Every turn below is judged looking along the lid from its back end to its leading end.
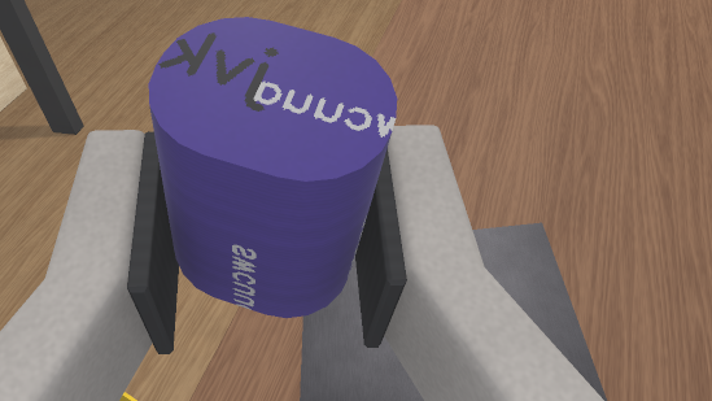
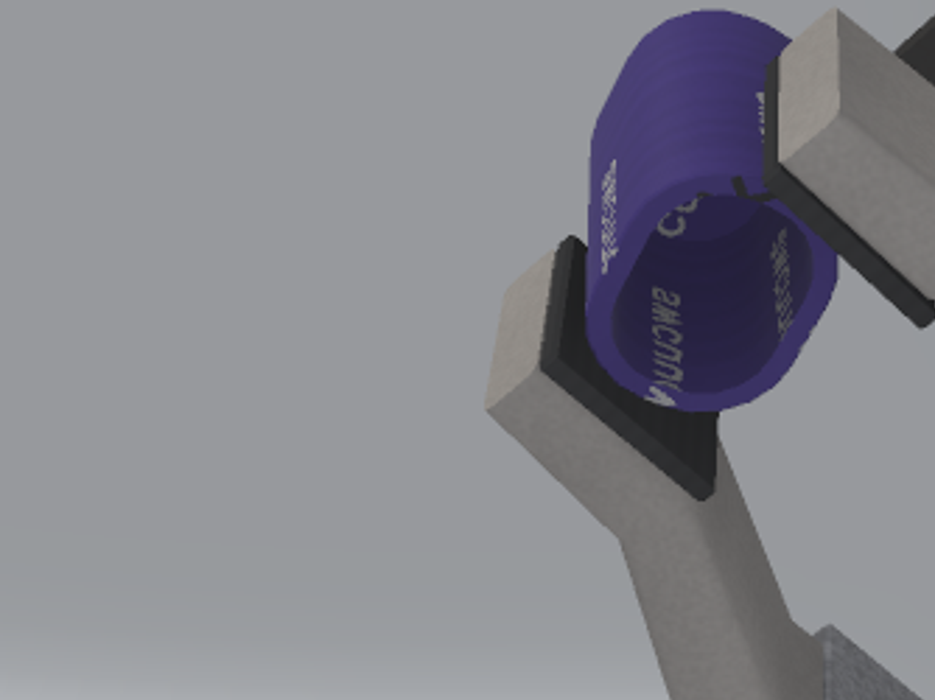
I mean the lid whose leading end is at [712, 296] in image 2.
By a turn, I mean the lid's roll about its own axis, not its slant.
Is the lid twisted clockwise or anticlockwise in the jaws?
Clockwise
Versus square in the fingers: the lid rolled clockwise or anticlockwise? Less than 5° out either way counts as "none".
Clockwise
